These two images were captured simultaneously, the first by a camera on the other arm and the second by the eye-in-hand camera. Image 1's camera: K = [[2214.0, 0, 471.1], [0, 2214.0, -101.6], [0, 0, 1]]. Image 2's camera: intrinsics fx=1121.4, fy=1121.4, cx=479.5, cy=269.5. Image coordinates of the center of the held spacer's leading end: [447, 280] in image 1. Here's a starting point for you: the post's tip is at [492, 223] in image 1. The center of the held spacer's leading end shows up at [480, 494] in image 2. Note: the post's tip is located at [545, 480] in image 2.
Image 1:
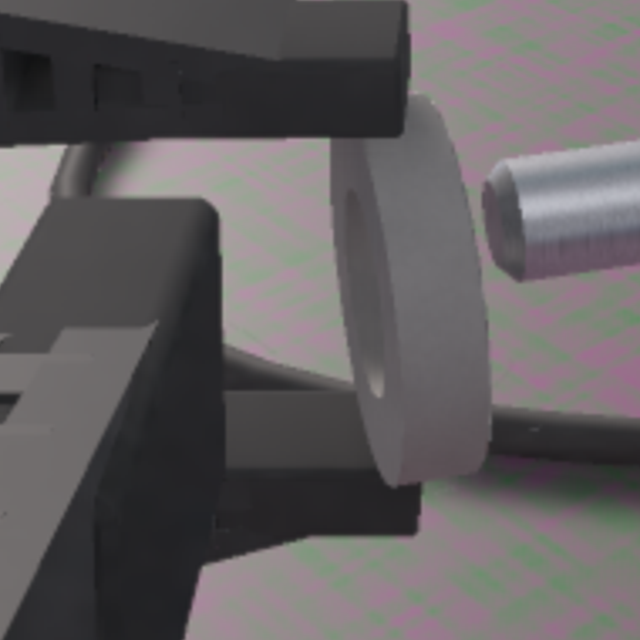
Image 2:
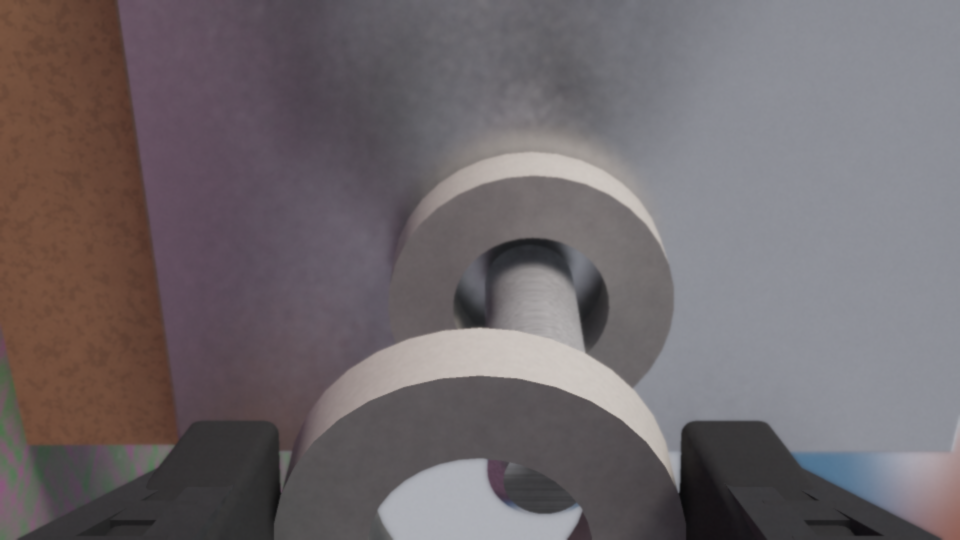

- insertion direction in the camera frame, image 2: [0.00, -0.45, 0.89]
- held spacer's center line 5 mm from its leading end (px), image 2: [479, 529]
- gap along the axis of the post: 4.2 mm
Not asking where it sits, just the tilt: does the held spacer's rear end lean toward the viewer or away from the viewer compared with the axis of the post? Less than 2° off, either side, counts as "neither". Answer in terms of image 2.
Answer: neither
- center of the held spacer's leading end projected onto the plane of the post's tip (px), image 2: [480, 466]
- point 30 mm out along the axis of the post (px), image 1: [168, 271]
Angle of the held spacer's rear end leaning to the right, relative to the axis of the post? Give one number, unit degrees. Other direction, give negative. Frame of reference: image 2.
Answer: 0
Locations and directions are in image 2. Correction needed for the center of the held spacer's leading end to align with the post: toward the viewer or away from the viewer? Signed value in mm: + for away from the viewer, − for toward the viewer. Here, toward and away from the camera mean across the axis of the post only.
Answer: 1.9
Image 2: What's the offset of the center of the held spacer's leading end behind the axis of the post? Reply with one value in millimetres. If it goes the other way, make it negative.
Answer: -1.9
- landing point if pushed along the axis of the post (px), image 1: [489, 273]
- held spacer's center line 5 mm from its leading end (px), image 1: [394, 287]
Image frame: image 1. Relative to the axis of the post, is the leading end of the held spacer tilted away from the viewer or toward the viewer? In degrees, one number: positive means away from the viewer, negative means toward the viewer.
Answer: 0
